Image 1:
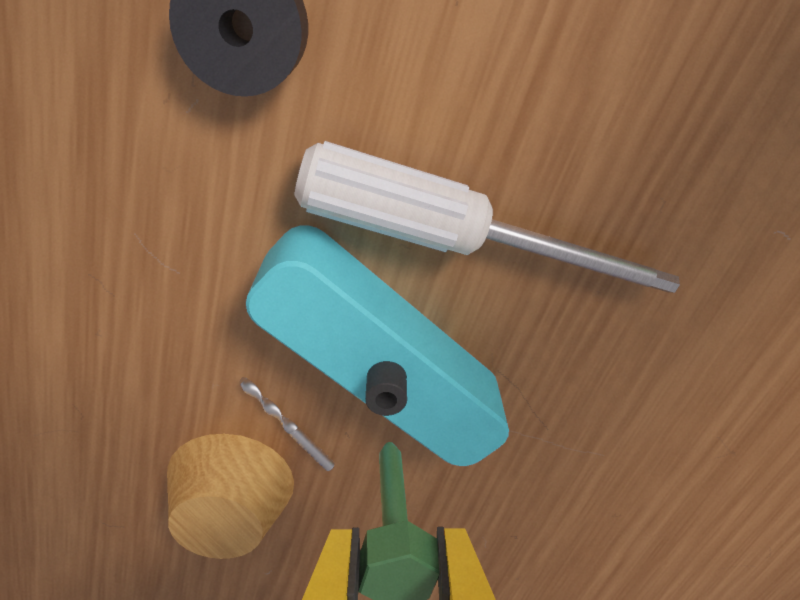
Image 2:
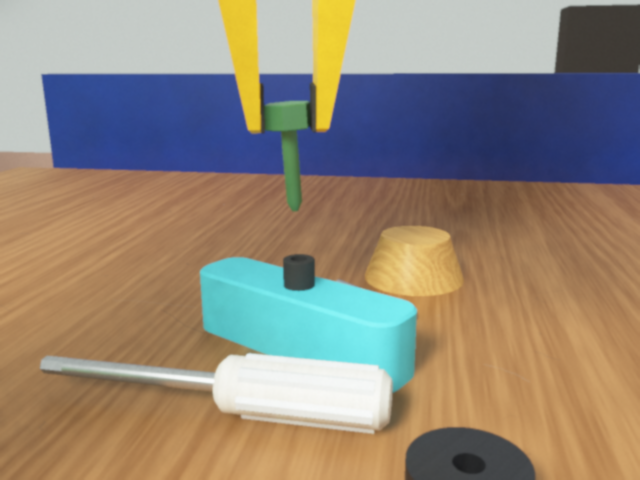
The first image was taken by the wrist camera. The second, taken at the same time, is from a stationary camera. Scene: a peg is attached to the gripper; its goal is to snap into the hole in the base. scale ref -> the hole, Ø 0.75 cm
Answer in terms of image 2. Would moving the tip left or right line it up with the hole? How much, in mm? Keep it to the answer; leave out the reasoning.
Right, 1.2 mm
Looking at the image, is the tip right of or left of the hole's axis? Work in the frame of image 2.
Left
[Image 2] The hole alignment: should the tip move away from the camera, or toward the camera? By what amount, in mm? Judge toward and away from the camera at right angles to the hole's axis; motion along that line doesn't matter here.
Away, 1.1 mm
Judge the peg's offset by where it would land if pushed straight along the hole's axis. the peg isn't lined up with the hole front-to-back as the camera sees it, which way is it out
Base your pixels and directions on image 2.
forward, toward the camera
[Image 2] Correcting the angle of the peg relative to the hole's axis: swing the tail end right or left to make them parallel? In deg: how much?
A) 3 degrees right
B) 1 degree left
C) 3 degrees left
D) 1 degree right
A
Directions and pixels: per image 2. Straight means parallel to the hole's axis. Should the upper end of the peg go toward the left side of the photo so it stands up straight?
No
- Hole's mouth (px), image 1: (386, 400)
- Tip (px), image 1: (389, 445)
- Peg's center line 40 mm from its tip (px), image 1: (398, 561)
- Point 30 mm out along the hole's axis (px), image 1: (385, 466)
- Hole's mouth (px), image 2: (298, 258)
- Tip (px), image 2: (295, 210)
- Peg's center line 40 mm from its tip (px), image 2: (287, 118)
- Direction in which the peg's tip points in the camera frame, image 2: [0.07, 0.95, 0.30]
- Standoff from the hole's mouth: 22.5 mm
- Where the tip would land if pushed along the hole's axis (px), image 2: (296, 259)
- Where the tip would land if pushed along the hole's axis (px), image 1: (389, 398)
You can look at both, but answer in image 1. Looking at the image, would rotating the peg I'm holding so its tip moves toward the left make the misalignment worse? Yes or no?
Yes
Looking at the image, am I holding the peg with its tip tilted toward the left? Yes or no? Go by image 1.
Yes
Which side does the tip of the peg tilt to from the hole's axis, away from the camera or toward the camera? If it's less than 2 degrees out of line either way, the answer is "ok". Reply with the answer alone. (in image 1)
ok
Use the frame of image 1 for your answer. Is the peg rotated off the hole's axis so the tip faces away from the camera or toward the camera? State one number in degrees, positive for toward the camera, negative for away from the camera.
0
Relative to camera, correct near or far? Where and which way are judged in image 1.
Far
